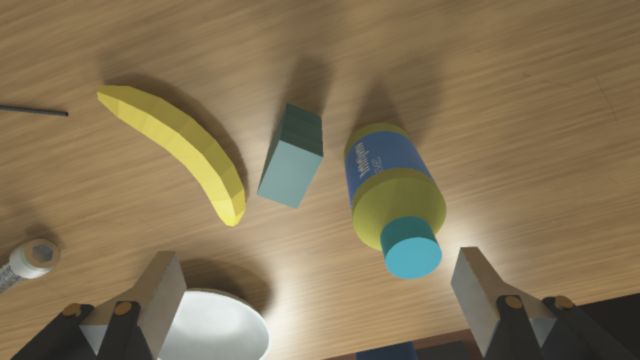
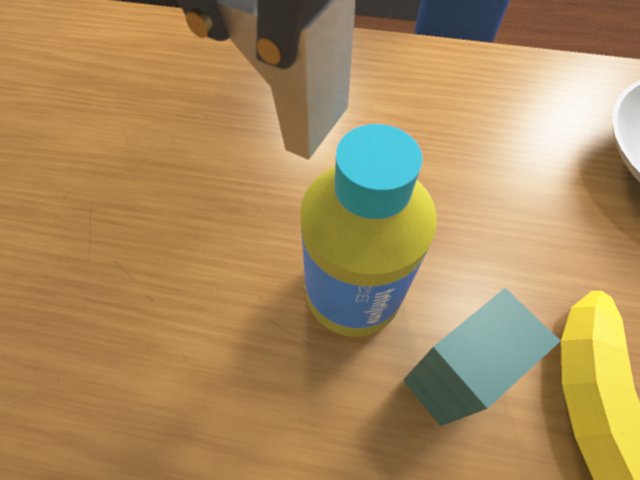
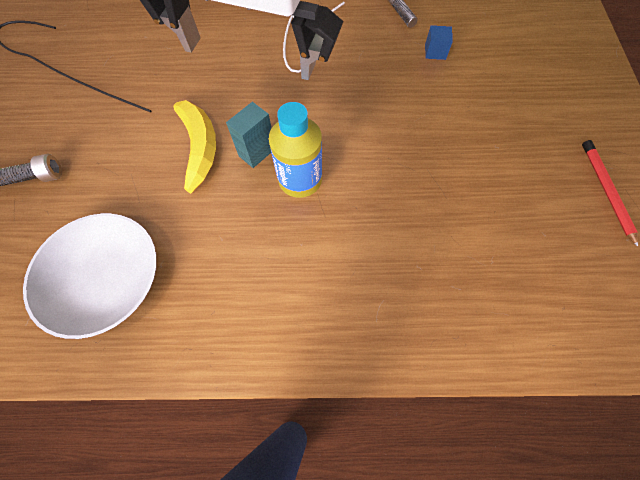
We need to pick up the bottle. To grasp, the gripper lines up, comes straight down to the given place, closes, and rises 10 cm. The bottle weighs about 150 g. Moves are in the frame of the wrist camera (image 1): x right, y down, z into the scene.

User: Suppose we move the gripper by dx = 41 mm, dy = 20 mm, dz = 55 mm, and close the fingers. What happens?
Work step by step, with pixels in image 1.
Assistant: Open fingertips: [298, 280] and [491, 277]
Their height above the table: 104 mm
Way in: clear.
The fingers overlap it by 7 mm from their tips.
They meet a corner or a slope.
That's too steep for friction to hold.
Answer: It slips out as the fingers close.
